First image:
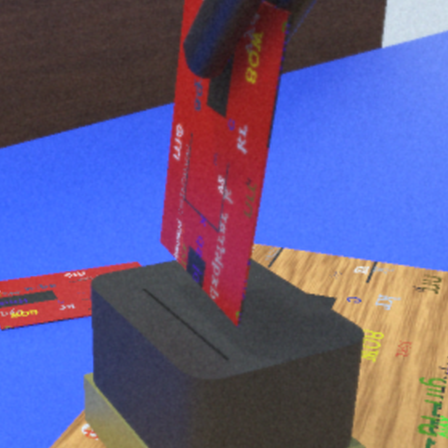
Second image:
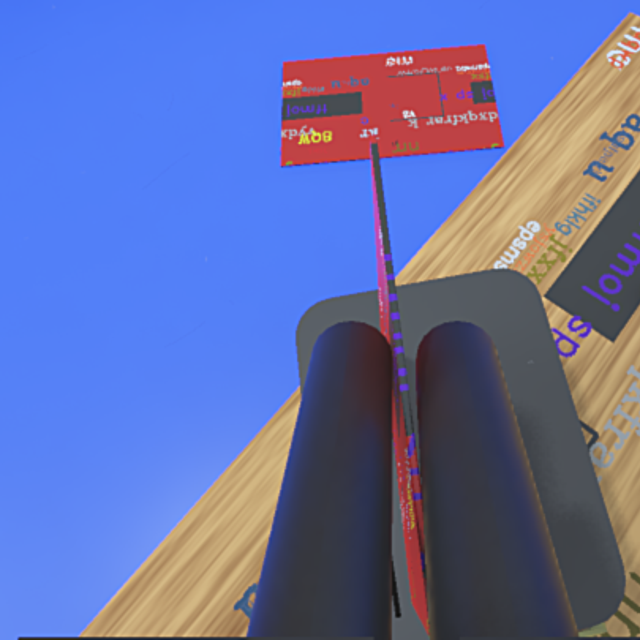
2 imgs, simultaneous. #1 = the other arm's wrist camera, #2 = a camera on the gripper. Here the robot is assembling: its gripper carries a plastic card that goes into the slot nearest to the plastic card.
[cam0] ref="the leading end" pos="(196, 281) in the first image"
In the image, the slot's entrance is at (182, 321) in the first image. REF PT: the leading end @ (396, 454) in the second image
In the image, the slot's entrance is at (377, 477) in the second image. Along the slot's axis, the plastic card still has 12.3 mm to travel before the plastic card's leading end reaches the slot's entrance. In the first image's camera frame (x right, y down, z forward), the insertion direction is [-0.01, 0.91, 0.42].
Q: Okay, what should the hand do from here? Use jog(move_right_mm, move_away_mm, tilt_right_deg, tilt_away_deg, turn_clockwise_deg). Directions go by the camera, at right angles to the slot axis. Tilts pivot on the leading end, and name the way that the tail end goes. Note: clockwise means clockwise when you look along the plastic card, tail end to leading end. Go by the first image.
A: jog(-4.0, -3.4, -5, 5, -3)

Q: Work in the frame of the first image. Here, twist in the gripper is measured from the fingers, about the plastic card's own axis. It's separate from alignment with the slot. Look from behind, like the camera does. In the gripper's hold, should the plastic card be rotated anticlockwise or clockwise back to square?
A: It should be rotated clockwise by 7 degrees.

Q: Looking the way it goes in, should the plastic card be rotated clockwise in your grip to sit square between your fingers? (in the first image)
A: Yes
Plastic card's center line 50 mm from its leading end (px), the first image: (217, 124)
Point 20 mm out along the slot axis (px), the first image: (183, 261)
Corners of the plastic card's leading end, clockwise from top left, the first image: (161, 244), (163, 243), (237, 324), (234, 324)
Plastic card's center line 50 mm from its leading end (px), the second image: (398, 410)
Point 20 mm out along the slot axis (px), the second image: (370, 454)
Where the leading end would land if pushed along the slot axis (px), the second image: (399, 468)
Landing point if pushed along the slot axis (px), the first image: (195, 317)
